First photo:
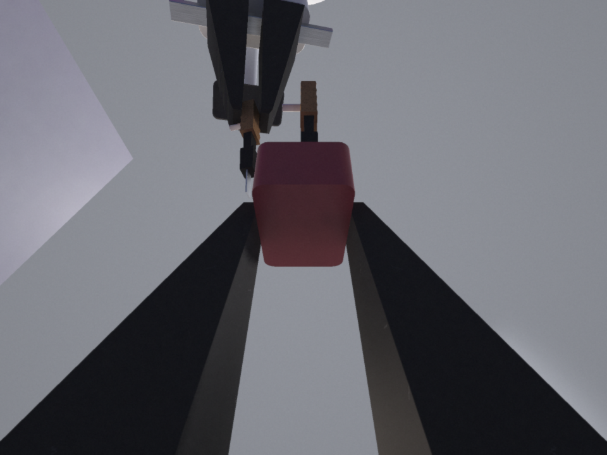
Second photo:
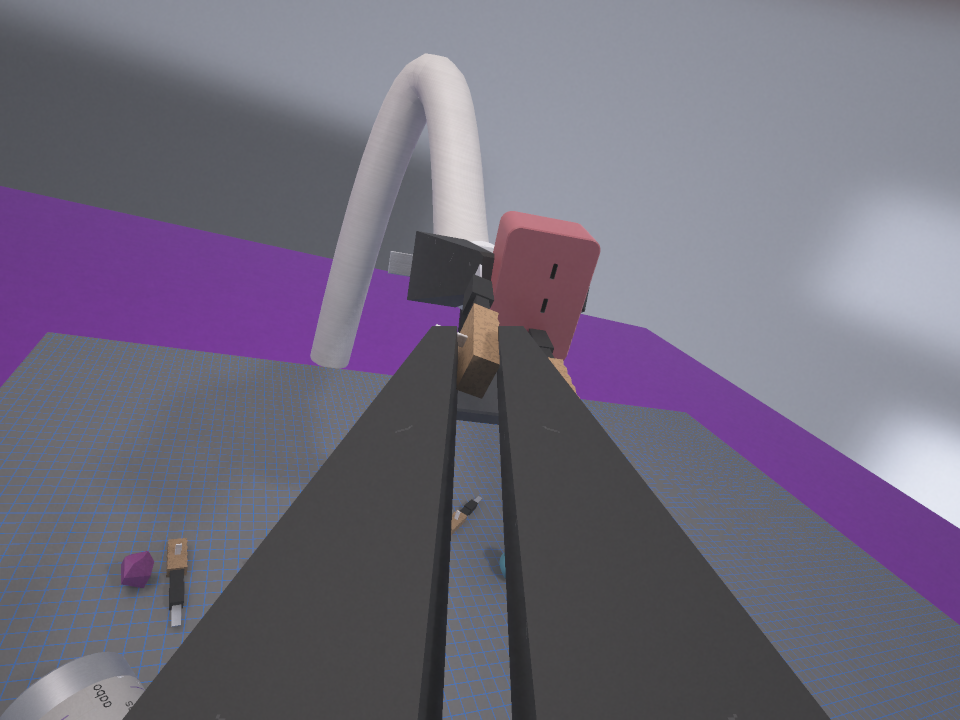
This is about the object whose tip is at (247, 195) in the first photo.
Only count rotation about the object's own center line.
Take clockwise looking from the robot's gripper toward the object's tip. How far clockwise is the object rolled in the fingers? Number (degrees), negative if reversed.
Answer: 24

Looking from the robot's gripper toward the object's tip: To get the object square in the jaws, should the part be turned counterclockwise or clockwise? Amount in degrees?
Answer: counterclockwise, 24 degrees

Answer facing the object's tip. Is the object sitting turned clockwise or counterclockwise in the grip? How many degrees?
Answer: counterclockwise, 24 degrees

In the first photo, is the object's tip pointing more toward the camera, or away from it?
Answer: toward
